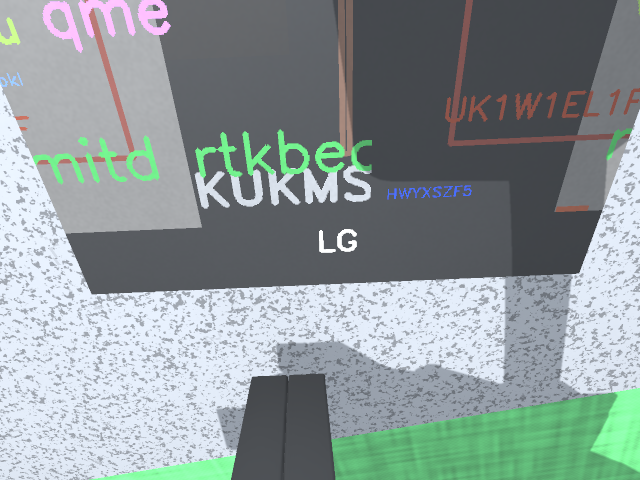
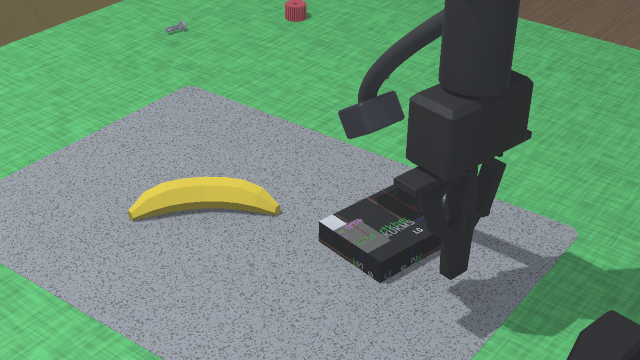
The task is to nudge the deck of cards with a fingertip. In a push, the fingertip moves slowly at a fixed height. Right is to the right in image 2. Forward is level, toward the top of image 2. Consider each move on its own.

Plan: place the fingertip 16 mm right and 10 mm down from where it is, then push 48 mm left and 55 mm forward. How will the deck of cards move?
It slides along with almost no turn.

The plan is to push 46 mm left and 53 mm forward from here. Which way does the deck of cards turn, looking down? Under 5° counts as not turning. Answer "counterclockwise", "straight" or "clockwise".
clockwise

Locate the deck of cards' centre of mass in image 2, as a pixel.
[394, 227]
